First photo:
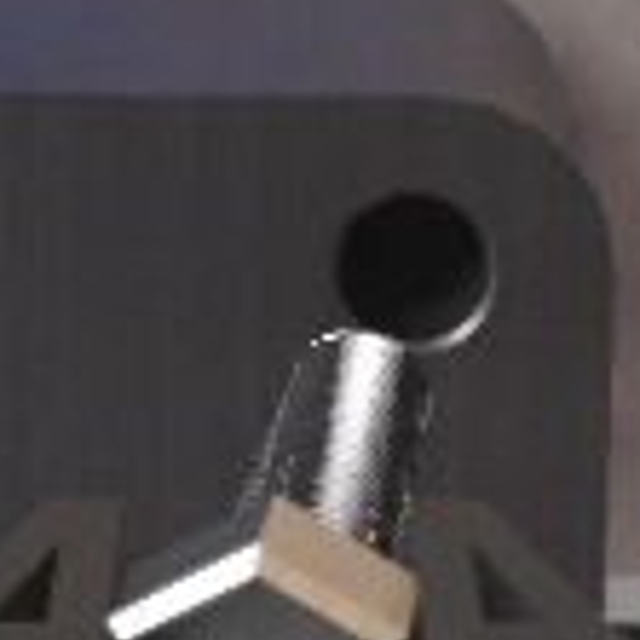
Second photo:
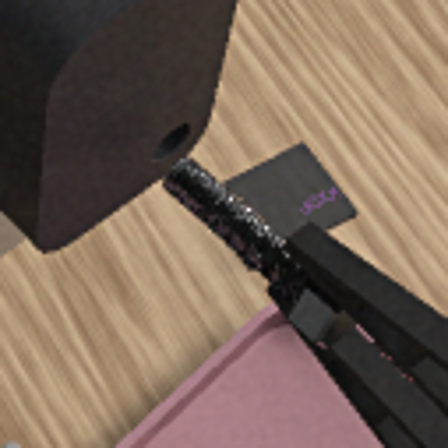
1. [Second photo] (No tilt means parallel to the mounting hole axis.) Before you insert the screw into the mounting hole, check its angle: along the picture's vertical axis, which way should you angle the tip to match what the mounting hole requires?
Up
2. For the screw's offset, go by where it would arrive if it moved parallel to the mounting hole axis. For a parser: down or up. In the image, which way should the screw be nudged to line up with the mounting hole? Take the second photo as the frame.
up
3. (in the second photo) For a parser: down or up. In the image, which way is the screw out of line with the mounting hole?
down
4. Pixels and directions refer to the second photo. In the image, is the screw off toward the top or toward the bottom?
Bottom
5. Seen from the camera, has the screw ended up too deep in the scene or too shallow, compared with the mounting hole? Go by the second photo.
Too shallow
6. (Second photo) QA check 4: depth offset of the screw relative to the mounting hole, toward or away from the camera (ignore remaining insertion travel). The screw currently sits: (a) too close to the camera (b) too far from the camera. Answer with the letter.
a
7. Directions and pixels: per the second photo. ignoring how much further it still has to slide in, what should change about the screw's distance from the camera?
make it farther
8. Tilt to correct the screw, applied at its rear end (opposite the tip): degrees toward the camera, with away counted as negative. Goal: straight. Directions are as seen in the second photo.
-5°
